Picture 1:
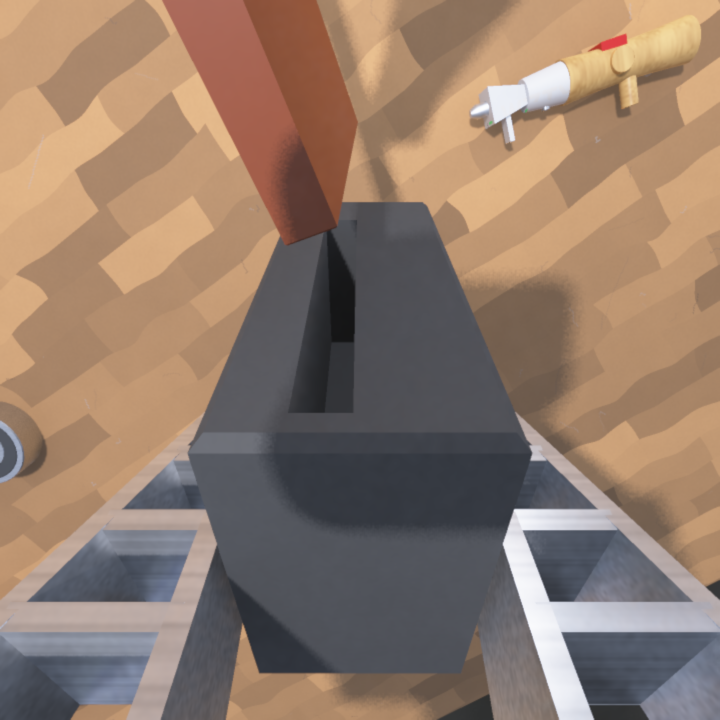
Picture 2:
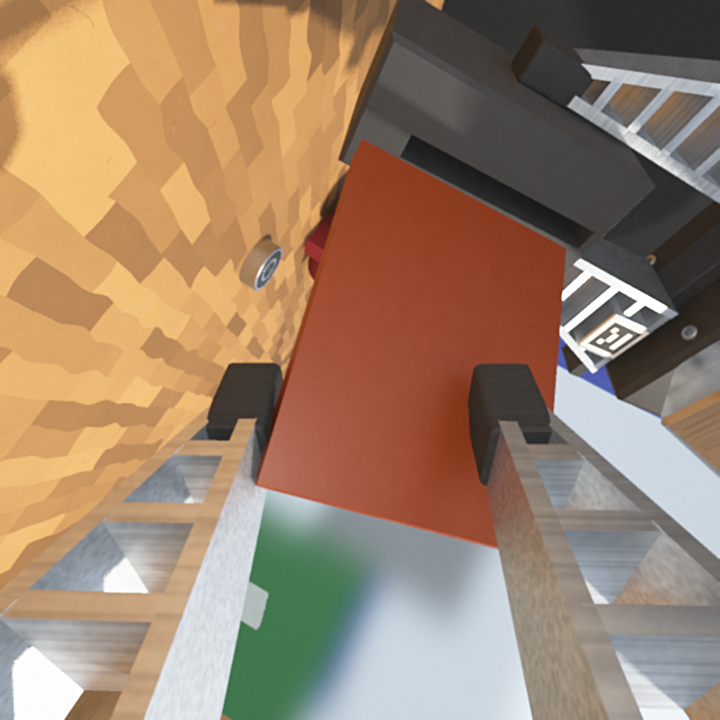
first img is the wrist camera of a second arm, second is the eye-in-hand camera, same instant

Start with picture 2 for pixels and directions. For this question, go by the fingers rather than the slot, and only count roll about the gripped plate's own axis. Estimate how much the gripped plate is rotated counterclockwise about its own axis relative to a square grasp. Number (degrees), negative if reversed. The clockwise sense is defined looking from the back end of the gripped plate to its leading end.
-25
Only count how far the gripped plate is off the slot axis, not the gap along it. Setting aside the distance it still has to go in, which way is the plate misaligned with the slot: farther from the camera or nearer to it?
Nearer
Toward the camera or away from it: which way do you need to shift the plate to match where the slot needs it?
Away
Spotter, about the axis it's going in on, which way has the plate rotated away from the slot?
Clockwise
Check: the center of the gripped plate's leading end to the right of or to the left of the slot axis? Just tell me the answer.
left
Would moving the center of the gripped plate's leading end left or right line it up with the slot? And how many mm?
7.9 mm right
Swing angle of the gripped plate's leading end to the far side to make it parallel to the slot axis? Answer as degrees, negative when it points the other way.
16
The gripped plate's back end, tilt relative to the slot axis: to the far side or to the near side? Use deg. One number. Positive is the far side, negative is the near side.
16
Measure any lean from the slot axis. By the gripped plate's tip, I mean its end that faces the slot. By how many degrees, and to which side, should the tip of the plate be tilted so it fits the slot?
13° to the left
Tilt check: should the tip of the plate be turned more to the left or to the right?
left
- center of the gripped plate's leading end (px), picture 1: (334, 164)
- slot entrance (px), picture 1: (334, 281)
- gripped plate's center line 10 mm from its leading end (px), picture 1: (302, 85)
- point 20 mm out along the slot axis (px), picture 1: (328, 111)
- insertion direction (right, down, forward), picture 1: [0.00, 0.82, 0.58]
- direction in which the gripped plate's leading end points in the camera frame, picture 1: [0.36, 0.75, 0.56]
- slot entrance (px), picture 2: (501, 196)
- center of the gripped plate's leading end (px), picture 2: (465, 204)
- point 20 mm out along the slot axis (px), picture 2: (510, 244)
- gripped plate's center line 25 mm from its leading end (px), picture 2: (447, 304)
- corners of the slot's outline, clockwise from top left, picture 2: (411, 134), (594, 232), (577, 249), (399, 156)
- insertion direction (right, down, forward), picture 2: [0.11, -0.75, 0.66]
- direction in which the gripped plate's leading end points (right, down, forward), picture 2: [0.23, -0.91, 0.35]
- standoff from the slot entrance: 12.4 mm
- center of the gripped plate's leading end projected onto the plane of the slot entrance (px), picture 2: (462, 176)
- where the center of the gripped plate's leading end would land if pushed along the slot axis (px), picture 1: (336, 251)
